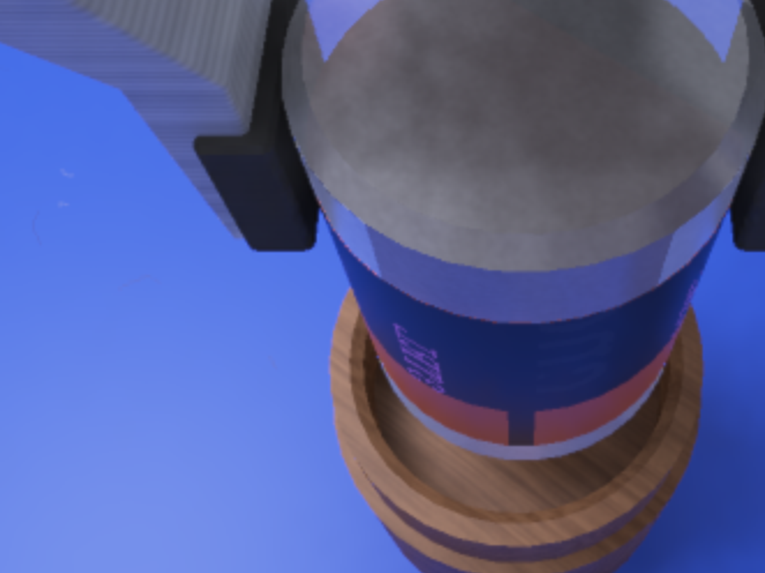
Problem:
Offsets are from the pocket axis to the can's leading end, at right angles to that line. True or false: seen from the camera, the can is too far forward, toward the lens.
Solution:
False
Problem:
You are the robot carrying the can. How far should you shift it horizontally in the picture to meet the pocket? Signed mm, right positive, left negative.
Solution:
-1 mm
